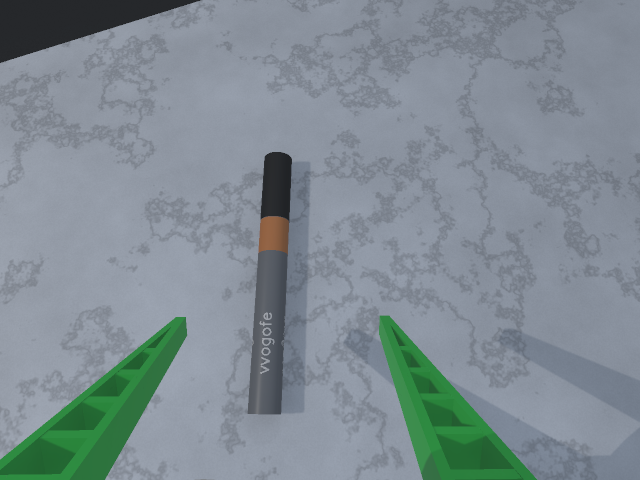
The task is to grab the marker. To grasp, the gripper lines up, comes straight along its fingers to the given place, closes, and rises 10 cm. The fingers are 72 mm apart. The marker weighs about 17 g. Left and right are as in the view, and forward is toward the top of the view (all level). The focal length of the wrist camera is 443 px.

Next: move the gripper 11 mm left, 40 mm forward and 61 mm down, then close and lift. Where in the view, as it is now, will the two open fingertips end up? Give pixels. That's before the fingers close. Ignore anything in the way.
(203, 269) and (338, 268)

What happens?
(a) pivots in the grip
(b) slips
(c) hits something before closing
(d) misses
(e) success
e

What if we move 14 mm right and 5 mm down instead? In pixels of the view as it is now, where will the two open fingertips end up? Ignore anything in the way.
(225, 328) and (412, 327)

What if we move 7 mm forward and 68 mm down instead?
(223, 334) and (360, 333)

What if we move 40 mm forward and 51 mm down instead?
(221, 265) and (361, 264)

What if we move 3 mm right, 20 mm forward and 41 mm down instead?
(220, 298) and (372, 297)

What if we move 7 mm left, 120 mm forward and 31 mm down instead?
(211, 110) and (347, 110)

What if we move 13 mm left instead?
(152, 326) and (345, 324)

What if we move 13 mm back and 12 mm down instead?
(190, 365) and (376, 363)

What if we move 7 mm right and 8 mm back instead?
(202, 348) and (398, 347)
